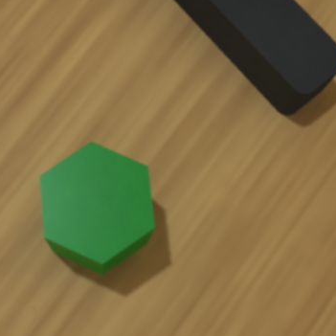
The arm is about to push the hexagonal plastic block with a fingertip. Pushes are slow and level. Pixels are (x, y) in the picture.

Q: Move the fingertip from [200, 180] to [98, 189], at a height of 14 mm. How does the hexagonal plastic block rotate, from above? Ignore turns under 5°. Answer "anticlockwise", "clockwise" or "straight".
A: anticlockwise
